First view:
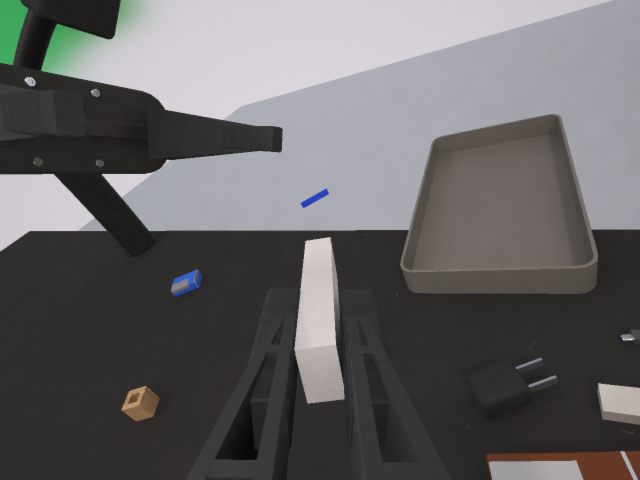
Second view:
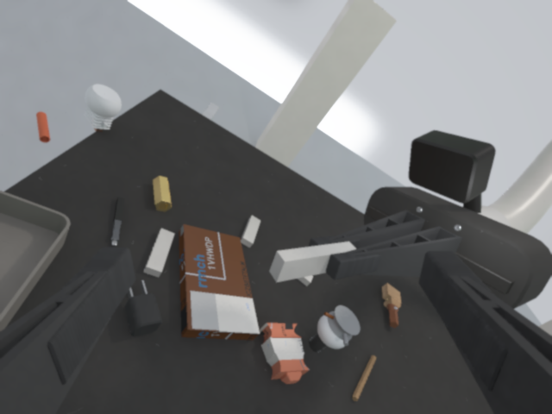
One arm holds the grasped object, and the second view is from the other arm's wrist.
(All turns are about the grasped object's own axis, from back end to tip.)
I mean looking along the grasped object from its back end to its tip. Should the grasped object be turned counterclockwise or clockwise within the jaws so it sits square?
Clockwise
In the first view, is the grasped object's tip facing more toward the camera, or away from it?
Away
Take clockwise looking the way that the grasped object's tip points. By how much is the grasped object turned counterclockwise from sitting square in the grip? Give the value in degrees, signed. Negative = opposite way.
10
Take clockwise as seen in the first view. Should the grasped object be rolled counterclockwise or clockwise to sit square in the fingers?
Clockwise
